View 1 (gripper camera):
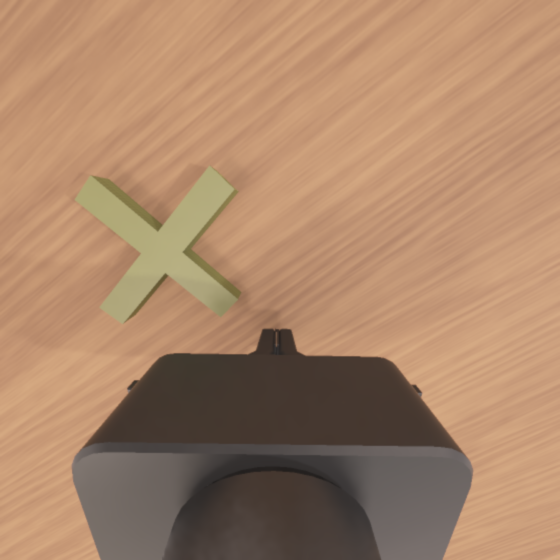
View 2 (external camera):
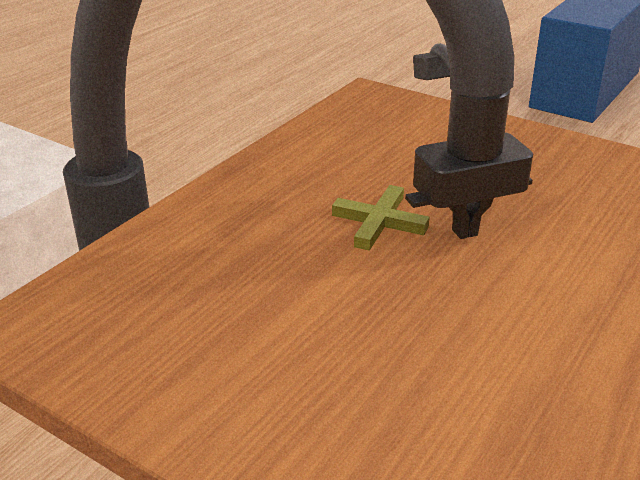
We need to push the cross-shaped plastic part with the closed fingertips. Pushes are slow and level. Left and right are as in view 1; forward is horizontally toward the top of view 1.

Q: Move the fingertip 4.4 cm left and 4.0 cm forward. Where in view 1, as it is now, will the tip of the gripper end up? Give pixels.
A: (207, 286)

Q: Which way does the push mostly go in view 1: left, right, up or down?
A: left

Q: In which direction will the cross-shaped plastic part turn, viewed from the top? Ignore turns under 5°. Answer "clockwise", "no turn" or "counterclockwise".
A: no turn

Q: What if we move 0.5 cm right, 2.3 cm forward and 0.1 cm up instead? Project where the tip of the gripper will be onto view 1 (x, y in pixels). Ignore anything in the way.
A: (284, 311)

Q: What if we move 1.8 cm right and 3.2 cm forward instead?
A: (305, 297)

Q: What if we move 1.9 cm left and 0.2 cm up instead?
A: (248, 343)

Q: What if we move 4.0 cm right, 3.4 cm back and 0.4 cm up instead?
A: (332, 386)
